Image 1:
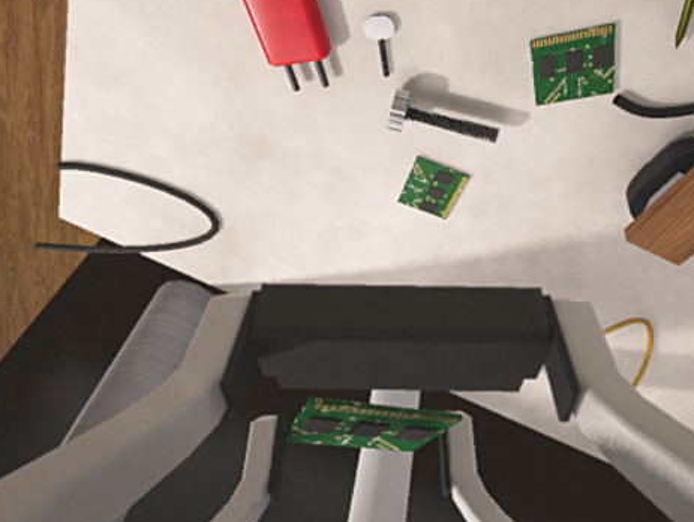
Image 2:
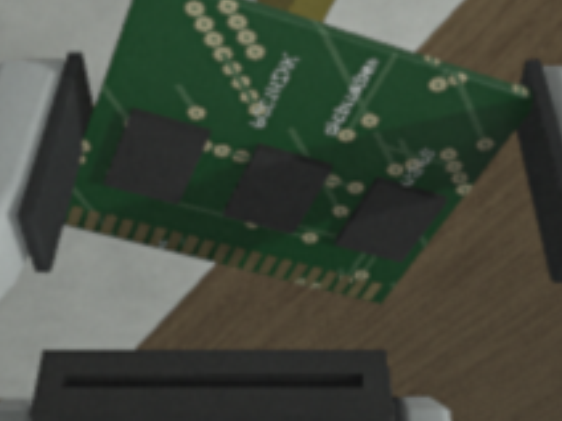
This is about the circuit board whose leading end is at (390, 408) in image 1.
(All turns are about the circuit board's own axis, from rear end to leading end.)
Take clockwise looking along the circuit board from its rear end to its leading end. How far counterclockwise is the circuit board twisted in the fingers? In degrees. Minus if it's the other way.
0.8
